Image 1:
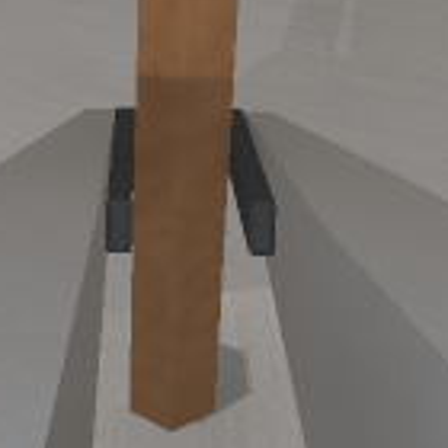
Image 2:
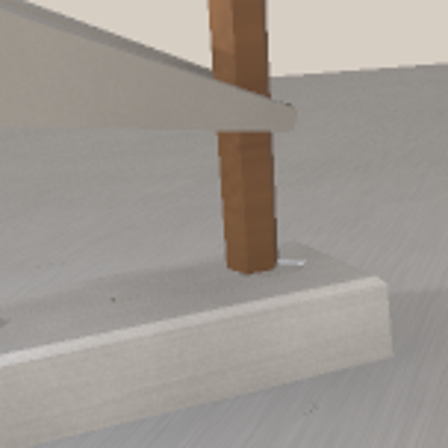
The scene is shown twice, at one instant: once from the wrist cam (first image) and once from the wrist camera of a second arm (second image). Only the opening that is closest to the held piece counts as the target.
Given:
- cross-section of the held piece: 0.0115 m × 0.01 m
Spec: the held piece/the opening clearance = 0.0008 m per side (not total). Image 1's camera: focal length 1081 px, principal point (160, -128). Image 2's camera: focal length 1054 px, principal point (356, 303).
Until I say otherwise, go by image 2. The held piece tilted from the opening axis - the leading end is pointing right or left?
left

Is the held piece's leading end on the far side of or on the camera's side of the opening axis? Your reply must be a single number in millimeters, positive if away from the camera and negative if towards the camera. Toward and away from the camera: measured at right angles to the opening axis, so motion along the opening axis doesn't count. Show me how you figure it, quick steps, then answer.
Image 2: leading end at (252, 263), opening at (273, 268)
Image 1: leading end at (171, 391), opening at (197, 373)
Let g be the gap along the axis, d the offset away from image 2's camera, and s the offset to the right in image 2
s ≈ -4.2 mm
In image 2 it looks 1.4 mm out along the axis: 0.97 g + 0.24 d = 1.4
In image 1 it looks -3.4 mm across the axis (right is positive): -0.91 d + 0.41 s = -3.4
Solving: g = 1.0 mm, d = 1.8 mm
Final answer: +1.8

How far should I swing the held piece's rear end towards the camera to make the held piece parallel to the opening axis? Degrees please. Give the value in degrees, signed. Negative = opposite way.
-9
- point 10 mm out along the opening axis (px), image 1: (186, 308)
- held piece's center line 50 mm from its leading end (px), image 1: (186, 15)
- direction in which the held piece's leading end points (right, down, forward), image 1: [-0.03, 0.94, 0.34]
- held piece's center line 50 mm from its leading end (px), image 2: (238, 20)
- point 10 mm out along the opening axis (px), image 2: (267, 221)
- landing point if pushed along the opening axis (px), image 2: (253, 268)
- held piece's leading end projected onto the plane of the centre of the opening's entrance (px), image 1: (172, 398)

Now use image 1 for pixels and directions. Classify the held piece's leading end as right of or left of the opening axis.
left

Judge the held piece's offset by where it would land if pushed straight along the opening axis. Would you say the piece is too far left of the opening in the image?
Yes
